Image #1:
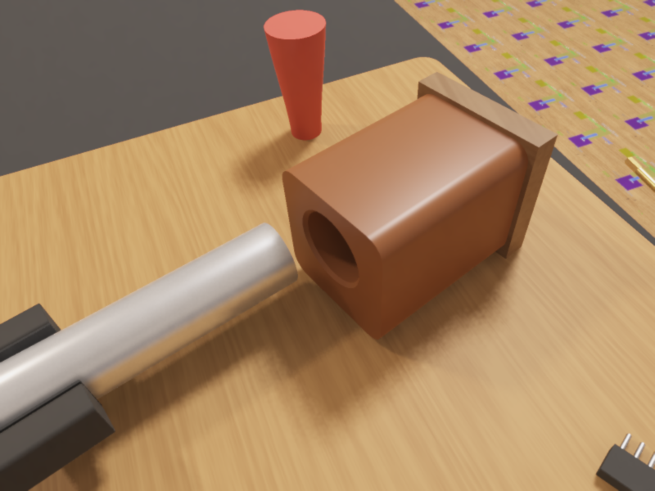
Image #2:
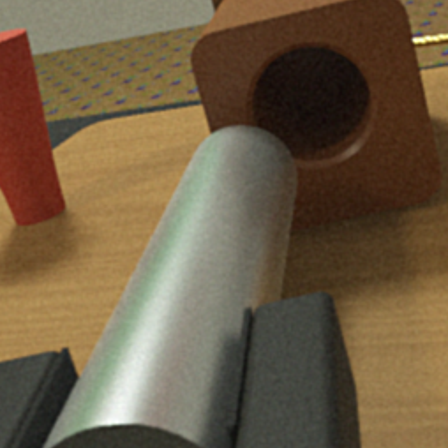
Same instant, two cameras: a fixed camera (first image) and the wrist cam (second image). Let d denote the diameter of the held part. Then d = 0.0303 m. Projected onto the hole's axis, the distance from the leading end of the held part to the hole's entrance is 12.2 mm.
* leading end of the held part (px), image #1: [279, 252]
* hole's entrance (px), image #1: [329, 249]
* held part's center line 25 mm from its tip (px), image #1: [230, 279]
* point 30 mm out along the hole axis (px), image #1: [271, 287]
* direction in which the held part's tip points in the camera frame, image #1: [0.80, -0.47, 0.37]
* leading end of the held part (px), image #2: [243, 176]
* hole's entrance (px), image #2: [311, 106]
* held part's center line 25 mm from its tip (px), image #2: [231, 214]
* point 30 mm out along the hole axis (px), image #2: [311, 140]
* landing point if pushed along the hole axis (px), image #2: [246, 161]
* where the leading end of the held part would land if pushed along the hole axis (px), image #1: [300, 239]

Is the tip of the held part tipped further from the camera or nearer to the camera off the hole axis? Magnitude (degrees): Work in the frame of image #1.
1.2 degrees nearer

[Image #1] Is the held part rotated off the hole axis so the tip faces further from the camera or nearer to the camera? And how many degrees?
1.2 degrees nearer

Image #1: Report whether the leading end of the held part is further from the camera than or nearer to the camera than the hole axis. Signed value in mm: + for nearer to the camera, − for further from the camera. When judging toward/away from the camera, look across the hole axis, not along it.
-23.1

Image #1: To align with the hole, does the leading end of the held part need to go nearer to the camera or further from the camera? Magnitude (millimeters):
23.1 mm nearer

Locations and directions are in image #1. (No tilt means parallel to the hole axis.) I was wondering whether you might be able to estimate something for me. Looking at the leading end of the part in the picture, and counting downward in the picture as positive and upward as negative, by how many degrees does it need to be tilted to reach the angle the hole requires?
-2.0°
